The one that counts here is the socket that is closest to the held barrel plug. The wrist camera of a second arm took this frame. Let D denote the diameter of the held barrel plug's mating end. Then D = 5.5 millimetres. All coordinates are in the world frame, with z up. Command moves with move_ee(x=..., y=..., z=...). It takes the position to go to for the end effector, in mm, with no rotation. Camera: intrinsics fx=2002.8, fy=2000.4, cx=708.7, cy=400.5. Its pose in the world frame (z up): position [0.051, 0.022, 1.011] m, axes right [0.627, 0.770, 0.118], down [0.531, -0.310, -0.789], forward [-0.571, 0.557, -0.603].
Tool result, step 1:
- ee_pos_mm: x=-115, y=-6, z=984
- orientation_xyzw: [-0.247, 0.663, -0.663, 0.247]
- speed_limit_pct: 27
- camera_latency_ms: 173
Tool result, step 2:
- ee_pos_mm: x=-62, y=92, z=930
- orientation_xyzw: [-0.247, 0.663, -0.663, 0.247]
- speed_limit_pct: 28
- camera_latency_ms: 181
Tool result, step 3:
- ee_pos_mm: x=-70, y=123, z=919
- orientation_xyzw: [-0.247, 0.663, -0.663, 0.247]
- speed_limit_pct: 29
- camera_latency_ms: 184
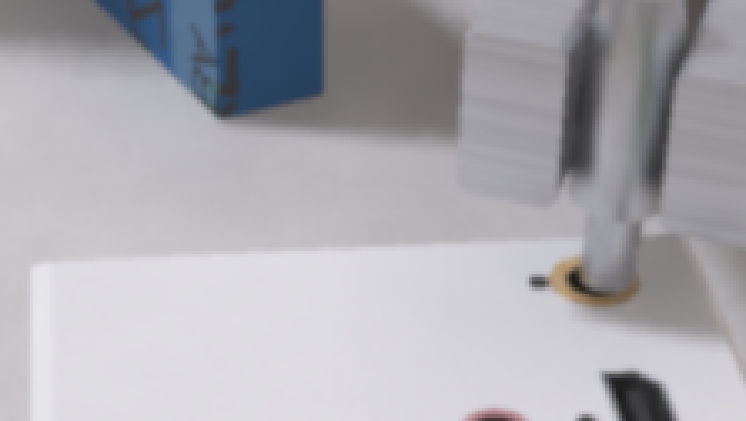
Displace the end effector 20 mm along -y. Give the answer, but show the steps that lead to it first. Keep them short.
Now at x=-70, y=123, z=919
Move by x=0, y=-20, z=0
x: -70 + 0 = -70
y: 123 - 20 = 103
z: 919 + 0 = 919
So: move_ee(x=-70, y=103, z=919)
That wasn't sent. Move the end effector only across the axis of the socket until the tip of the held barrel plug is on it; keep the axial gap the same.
move_ee(x=-71, y=122, z=919)
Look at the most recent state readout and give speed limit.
29%
